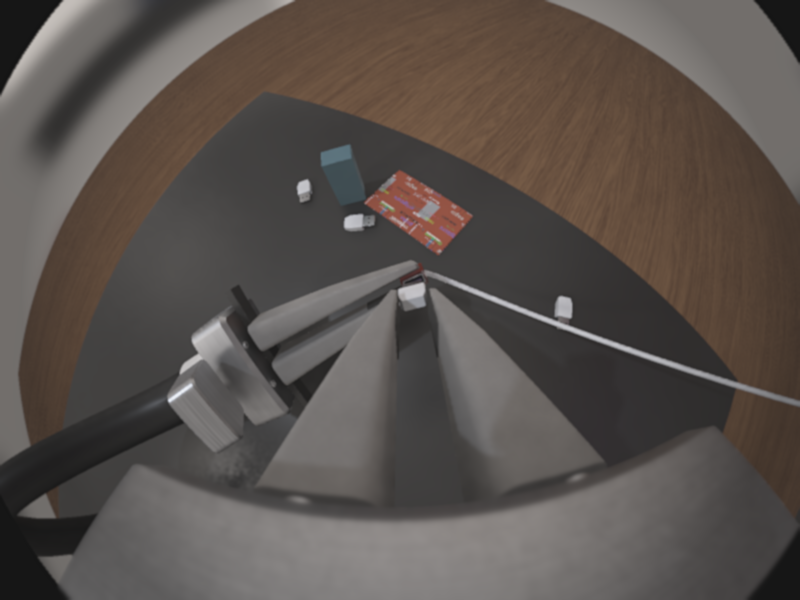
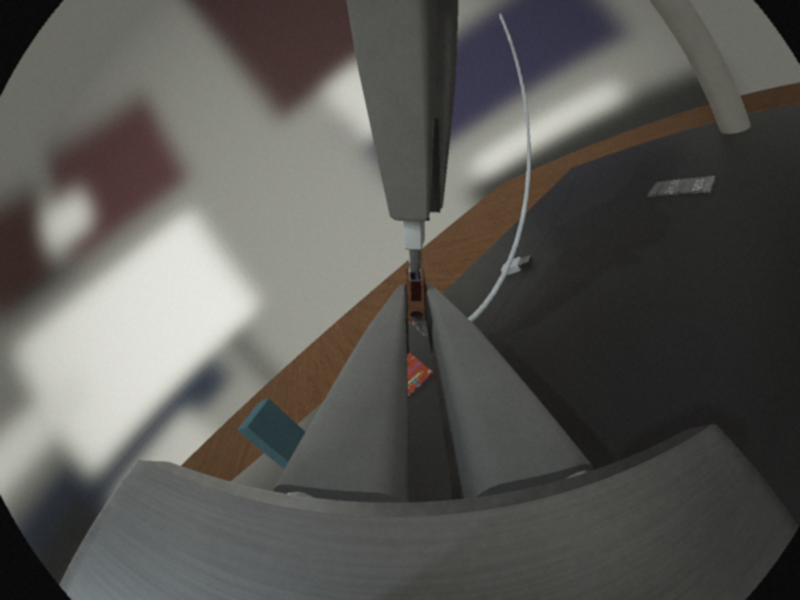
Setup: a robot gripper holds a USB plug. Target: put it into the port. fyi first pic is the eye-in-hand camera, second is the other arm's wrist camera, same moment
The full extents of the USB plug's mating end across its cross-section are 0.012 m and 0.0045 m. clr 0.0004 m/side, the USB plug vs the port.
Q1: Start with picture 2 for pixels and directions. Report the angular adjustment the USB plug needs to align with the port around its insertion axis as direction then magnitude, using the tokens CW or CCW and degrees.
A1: CCW 10
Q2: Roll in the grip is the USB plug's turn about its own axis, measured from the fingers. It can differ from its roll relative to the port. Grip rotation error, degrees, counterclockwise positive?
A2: +13°
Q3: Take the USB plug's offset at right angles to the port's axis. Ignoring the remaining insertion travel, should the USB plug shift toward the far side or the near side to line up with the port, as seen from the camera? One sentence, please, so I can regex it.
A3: It should shift toward the far side.
